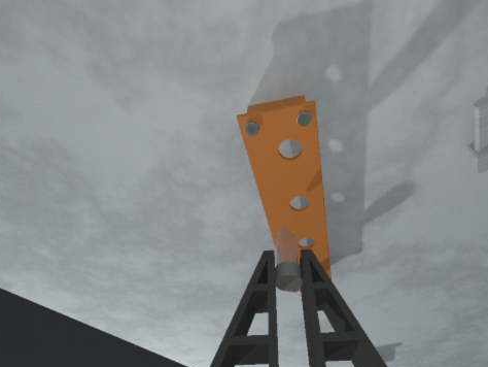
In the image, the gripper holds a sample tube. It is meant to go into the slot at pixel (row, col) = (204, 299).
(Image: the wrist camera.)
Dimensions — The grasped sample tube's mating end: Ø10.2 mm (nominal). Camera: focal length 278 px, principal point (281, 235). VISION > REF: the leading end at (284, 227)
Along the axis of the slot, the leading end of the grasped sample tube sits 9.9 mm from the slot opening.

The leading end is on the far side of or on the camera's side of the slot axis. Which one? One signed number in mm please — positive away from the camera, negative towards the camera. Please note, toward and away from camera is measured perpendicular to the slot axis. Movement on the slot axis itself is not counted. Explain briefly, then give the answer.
Leading end at (284, 227), slot at (299, 204)
Gap along the axis ≈ 9.9 mm
Pushed straight in, it lands at (284, 215)
Its miss has a component of 10.3 px away from the camera
Scale that way ≈ 1.37 px/mm
Offset = 10.3 / 1.37 = 7.5 mm
=> 7.5
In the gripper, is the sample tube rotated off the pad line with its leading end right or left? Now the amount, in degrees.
0°
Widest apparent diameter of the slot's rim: 20 px
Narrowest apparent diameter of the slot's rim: 15 px
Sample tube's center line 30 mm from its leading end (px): (287, 271)
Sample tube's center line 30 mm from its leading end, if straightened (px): (285, 272)
